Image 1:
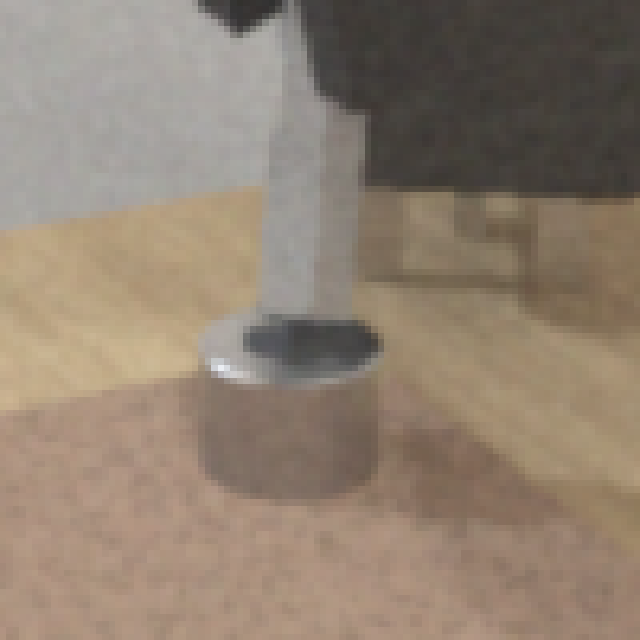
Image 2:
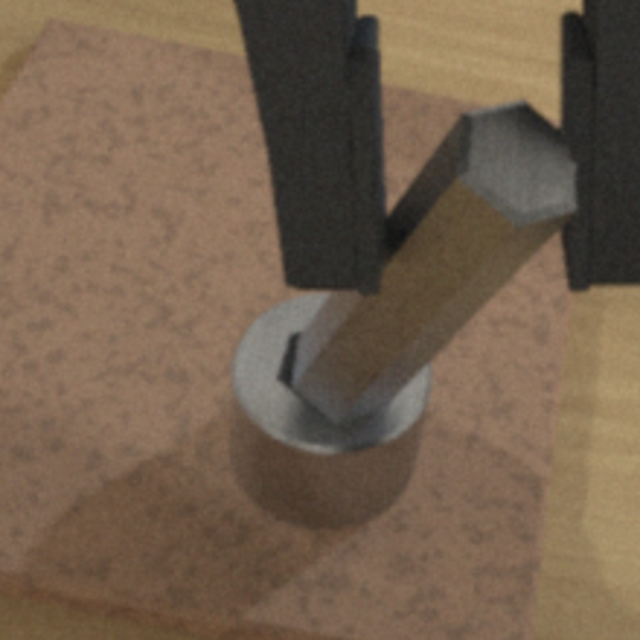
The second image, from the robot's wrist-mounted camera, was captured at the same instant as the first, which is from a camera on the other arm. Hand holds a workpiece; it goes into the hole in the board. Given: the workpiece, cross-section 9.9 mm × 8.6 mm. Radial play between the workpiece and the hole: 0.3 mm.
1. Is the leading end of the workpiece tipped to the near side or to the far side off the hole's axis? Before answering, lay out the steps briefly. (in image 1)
If it were straight, the workpiece would be seen about 65° from end-on
It's seen about 86° from end-on
Its rear end leans 86 - 65 = 21° to the far side, so its leading end points to the near side
So: Near side
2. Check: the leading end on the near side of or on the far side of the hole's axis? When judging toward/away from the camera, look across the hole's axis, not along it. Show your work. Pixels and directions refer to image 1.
Image 1: leading end at x=303, y=320, hole at x=291, y=341
Image 2: leading end at x=340, y=373, hole at x=333, y=366
Let g be the gap along the axis, d the offset away from image 1's camera, and s the offset to the right in image 1
s ≈ 1.1 mm
In image 1 it looks 2.2 mm out along the axis: 0.91 g + 0.42 d = 2.2
In image 2 it looks 0.7 mm across the axis (right is positive): 0.81 d - 0.59 s = 0.7
Solving: g = 1.6 mm, d = 1.7 mm
So: Far side
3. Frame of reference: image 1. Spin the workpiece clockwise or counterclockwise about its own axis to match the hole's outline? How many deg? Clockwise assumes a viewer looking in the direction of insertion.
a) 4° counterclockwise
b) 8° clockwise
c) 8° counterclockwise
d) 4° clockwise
b
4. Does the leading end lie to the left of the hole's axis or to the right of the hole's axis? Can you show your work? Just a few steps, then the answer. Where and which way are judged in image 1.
Leading end at x=303, y=320, hole at x=291, y=341
Gap along the axis ≈ 1.6 mm
Pushed straight in, it lands at x=302, y=334
Its miss has a component of 11.4 px right
Scale that way ≈ 10.28 px/mm
Offset = 11.4 / 10.28 = 1.1 mm
So: Right
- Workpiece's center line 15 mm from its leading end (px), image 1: x=314, y=166
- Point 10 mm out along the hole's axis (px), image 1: x=293, y=246
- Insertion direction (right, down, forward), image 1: [-0.06, 0.95, 0.31]
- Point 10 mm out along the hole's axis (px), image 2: x=341, y=294
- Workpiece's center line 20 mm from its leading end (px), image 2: x=417, y=282
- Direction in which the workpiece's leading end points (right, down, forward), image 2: [-0.37, 0.45, 0.81]
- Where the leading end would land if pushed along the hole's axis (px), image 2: x=339, y=384
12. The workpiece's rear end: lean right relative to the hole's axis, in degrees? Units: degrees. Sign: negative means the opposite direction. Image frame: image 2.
+14
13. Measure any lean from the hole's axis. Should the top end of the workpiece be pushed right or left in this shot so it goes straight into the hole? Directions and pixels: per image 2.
Left.
